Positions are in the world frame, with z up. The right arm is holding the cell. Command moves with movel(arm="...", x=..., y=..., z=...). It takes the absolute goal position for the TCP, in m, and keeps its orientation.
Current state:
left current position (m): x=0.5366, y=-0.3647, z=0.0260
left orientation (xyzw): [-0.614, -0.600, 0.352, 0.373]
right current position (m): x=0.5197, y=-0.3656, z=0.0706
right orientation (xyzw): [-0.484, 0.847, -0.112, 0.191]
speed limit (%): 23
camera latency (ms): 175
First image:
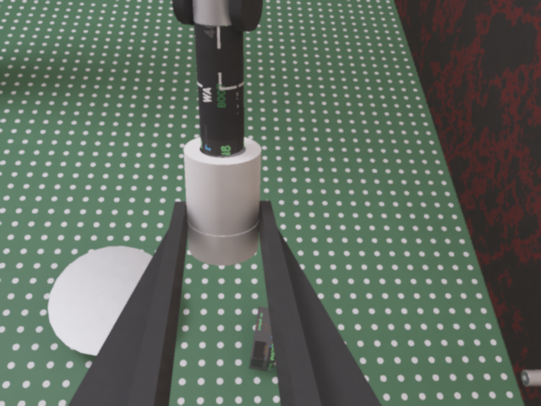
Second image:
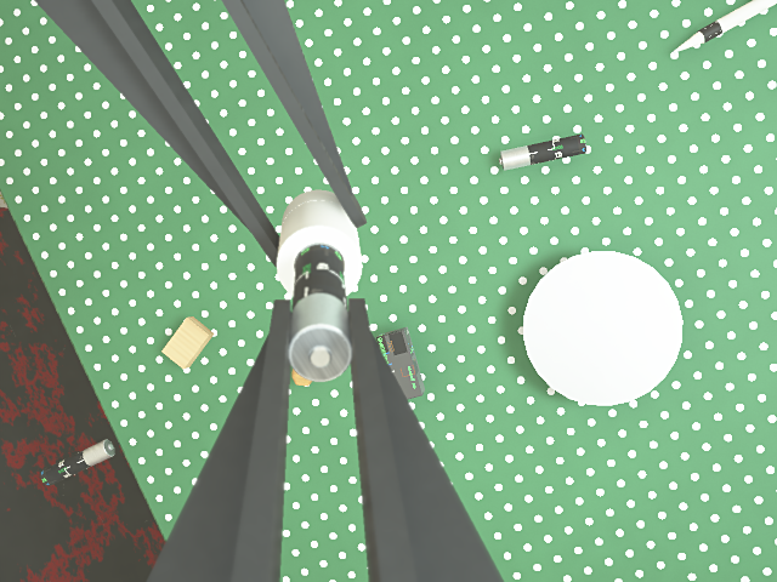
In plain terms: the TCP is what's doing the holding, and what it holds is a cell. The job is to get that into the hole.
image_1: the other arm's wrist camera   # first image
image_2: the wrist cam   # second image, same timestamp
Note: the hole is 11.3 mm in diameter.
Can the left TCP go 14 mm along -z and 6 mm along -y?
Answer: movel(arm="left", x=0.5366, y=-0.3707, z=0.0120)

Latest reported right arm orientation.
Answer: [-0.484, 0.847, -0.112, 0.191]
